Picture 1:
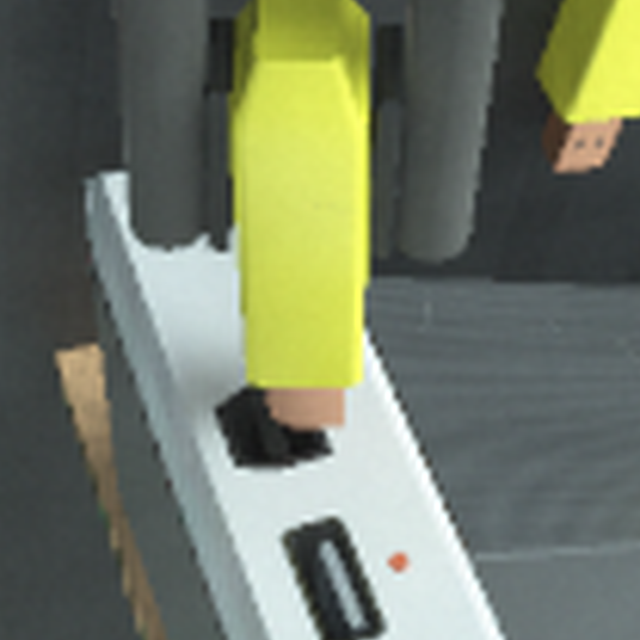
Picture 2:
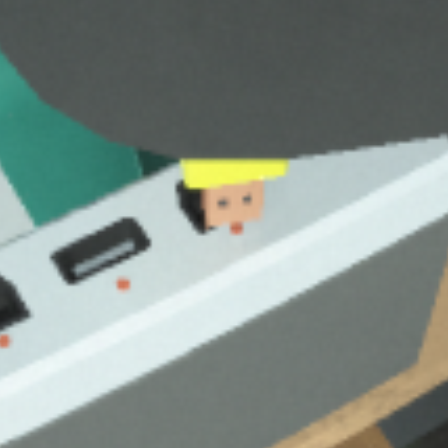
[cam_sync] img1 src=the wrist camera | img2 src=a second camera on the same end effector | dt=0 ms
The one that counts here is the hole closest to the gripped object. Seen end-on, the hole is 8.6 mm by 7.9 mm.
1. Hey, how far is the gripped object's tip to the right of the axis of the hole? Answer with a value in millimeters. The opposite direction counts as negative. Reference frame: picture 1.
3.7
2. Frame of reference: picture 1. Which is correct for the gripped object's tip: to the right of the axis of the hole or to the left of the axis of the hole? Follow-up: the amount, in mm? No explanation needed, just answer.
3.7 mm right
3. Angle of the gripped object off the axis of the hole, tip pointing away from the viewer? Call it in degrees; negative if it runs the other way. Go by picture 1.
0.6
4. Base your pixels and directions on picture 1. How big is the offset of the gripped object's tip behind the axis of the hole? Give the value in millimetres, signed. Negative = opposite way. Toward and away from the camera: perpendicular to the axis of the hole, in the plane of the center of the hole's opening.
1.8
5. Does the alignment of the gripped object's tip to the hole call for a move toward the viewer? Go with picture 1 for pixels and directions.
Yes
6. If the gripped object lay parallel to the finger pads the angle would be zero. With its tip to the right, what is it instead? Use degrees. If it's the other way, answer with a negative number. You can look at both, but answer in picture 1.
2.2
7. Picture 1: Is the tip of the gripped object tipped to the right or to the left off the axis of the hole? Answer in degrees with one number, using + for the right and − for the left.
1.4
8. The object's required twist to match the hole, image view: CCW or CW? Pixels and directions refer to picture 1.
CCW
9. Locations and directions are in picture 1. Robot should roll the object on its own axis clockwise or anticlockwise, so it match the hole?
anticlockwise
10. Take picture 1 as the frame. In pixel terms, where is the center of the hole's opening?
x=270, y=425
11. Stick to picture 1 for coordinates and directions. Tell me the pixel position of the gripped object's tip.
x=307, y=396
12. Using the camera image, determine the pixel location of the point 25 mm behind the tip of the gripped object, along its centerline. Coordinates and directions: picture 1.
x=304, y=244
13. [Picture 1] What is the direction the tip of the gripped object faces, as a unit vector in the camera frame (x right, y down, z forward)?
[0.00, 0.66, 0.75]
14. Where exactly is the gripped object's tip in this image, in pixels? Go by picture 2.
x=230, y=203
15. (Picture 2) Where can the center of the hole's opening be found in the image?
x=213, y=196
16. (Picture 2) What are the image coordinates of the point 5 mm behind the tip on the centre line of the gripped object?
x=230, y=183
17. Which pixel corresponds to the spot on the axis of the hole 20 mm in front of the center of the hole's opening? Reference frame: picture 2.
x=214, y=114
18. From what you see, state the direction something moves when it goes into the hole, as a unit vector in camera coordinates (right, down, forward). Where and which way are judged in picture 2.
[-0.03, 0.68, 0.73]
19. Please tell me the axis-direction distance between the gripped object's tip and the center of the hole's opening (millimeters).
2.8
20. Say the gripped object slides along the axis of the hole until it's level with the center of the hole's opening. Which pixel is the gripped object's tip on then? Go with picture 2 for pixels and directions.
x=230, y=214
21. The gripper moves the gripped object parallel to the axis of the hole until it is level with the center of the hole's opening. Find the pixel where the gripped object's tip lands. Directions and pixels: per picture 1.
x=306, y=411
